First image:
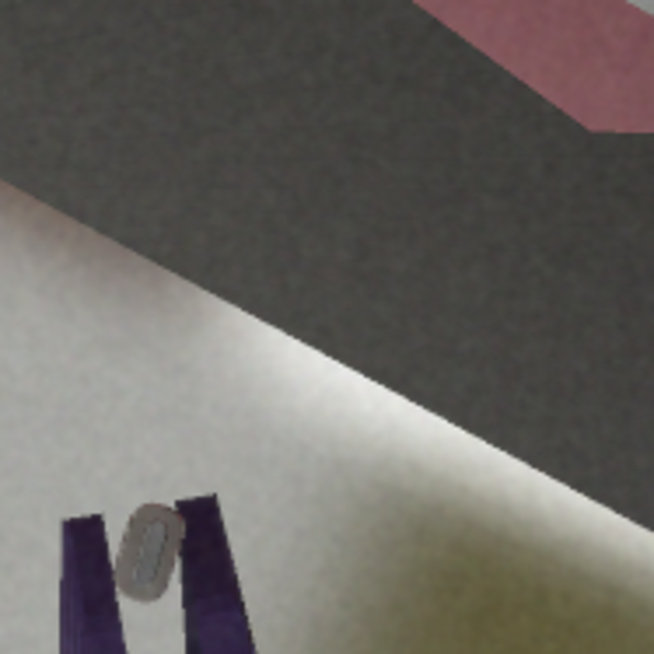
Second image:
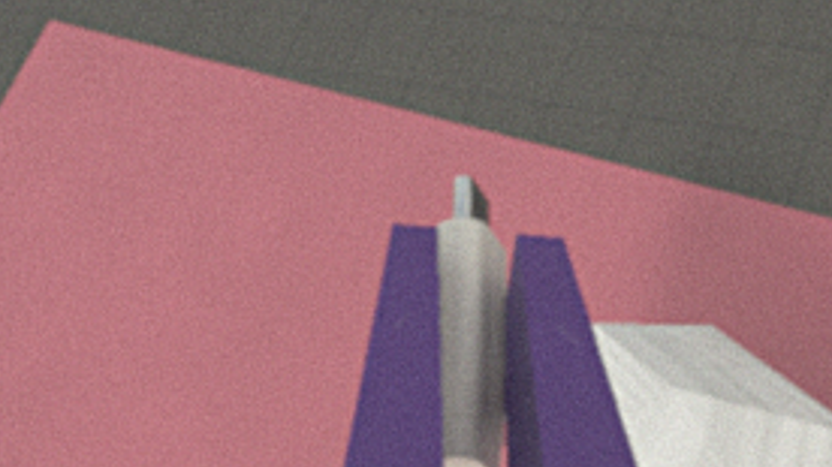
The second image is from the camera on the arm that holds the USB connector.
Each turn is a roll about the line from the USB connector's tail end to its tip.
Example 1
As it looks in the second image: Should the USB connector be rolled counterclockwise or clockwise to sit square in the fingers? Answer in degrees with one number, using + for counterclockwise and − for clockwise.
-26
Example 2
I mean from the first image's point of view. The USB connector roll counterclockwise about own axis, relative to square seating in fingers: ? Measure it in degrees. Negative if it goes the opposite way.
-26
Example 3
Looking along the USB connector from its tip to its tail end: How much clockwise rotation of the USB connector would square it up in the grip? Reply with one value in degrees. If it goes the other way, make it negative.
-26
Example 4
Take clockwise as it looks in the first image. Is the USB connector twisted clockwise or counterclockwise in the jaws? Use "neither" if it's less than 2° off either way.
Clockwise
